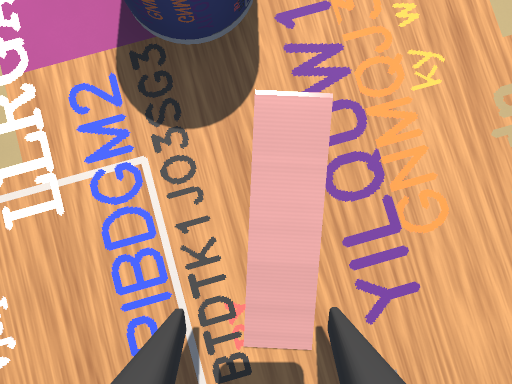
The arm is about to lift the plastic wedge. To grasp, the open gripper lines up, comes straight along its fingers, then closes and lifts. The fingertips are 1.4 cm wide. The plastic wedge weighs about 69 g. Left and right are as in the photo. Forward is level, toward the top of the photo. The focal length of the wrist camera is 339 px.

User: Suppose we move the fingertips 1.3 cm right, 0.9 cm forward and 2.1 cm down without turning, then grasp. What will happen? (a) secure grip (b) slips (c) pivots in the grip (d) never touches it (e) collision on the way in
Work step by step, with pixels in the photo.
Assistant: Open fingertips: [222, 286] and [346, 286]
Their height above the table: 1.6 cm
Way in: clear.
Between the pads: nothing. They close 0.3 cm short of it.
Answer: d
